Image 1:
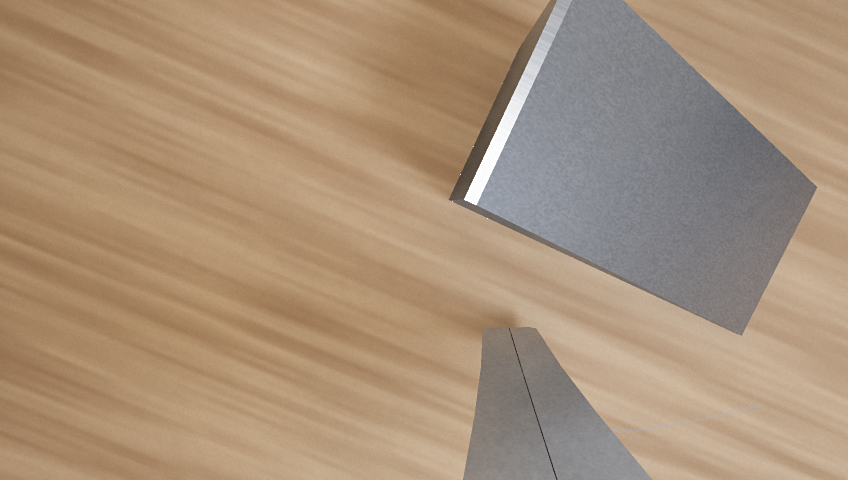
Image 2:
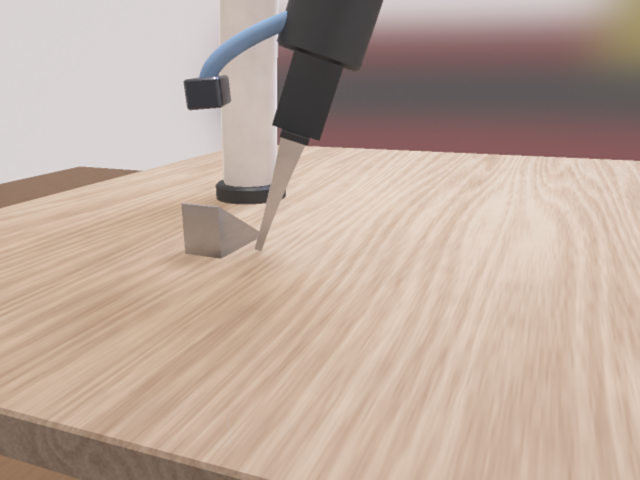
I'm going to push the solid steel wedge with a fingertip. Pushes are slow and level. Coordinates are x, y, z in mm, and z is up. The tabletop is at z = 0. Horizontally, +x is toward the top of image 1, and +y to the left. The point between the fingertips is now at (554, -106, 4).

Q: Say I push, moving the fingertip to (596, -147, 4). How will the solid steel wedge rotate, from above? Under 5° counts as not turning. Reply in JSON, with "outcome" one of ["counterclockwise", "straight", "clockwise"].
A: {"outcome": "counterclockwise"}

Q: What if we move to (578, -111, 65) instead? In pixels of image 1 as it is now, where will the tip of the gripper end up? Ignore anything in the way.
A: (637, 268)
